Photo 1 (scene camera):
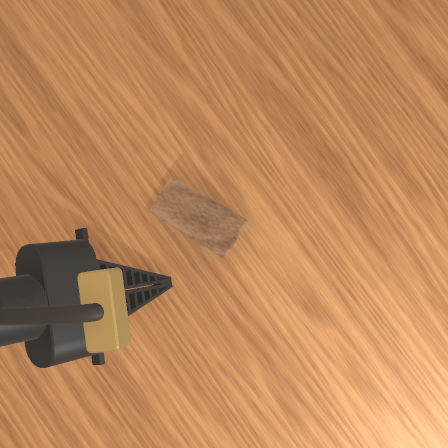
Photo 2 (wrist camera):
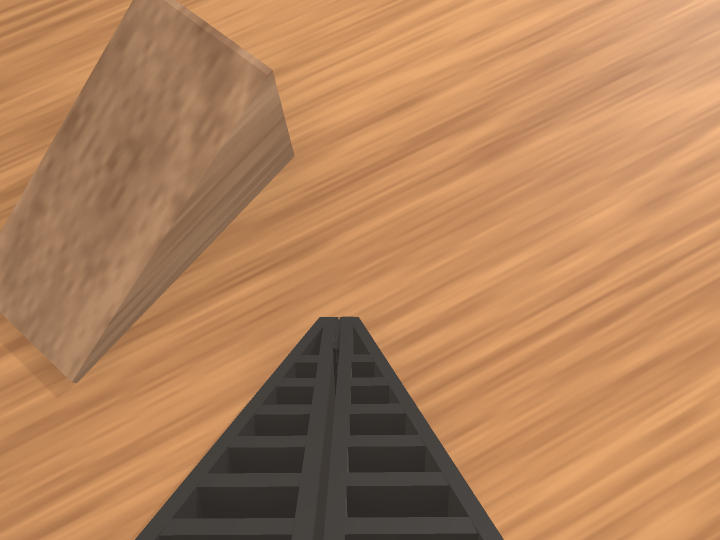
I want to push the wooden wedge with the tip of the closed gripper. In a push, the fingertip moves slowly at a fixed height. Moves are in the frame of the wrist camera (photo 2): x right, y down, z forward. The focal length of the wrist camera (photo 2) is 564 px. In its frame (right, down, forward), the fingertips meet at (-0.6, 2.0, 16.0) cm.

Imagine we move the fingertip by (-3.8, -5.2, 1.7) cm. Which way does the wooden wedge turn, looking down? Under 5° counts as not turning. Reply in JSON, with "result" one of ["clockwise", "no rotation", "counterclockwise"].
{"result": "counterclockwise"}

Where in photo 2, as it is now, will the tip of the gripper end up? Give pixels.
(221, 168)
